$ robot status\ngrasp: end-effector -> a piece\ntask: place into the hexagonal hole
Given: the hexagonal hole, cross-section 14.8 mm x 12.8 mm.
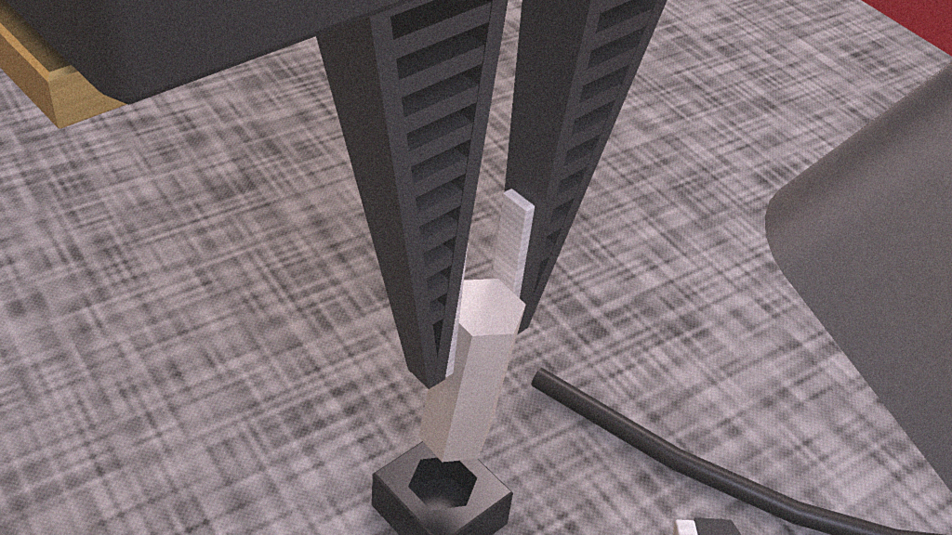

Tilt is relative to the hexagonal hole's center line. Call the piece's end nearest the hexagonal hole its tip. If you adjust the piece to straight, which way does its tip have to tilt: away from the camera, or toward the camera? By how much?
Toward the camera, 3.2 degrees
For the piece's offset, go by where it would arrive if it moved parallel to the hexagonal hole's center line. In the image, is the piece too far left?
No
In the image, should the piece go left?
Yes
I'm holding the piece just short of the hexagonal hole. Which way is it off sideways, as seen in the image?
Right.
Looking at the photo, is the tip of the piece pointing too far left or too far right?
It's pointing too far left.
